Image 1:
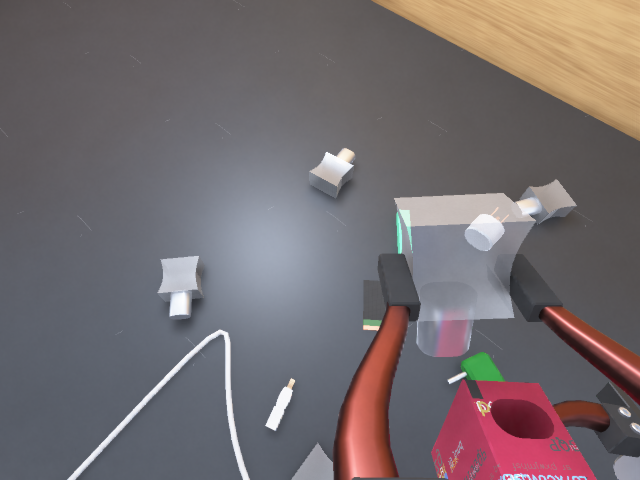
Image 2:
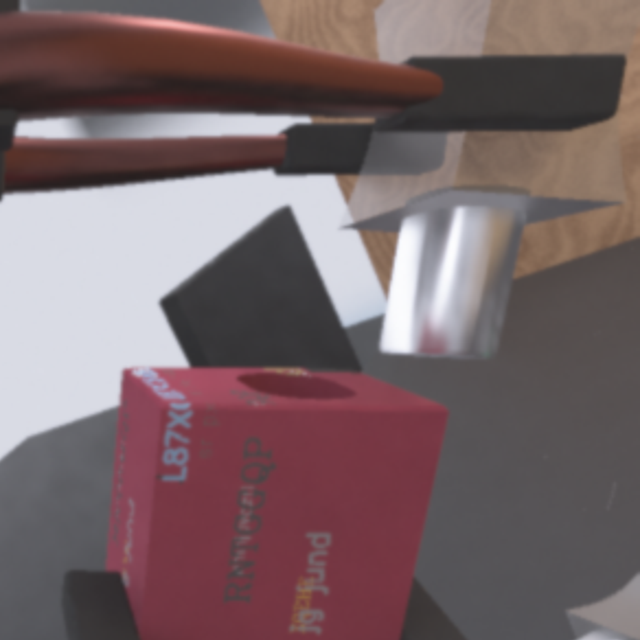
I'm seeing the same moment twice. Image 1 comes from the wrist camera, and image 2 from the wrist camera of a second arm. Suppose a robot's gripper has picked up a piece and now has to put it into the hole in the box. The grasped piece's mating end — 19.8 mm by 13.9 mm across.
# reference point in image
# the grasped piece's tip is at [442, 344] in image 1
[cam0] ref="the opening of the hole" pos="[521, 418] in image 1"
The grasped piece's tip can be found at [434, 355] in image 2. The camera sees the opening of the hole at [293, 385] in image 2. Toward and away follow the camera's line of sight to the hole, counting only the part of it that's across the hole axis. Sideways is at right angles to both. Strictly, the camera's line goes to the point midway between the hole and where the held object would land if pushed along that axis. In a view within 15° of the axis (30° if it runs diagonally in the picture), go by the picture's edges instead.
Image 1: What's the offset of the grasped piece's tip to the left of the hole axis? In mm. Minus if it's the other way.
32
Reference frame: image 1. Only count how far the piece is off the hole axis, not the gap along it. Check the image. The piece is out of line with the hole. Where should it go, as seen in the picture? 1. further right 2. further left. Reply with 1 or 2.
1
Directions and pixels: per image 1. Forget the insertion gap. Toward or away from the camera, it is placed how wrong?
Too far away from the camera
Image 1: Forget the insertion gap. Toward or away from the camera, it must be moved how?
Toward the camera
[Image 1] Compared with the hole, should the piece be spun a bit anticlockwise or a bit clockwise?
anticlockwise
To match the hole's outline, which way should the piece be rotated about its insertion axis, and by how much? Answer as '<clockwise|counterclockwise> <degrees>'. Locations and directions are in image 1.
counterclockwise 2
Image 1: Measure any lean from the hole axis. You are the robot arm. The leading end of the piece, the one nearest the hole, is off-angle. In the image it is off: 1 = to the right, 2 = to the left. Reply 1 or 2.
1
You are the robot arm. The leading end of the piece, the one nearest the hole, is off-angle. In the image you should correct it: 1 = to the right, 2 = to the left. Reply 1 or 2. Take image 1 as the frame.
2
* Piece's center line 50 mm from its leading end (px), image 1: [456, 228]
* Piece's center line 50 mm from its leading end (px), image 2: [500, 18]
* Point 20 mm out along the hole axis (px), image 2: [316, 238]
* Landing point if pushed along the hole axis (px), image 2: [432, 365]
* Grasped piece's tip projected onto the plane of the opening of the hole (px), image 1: [441, 347]
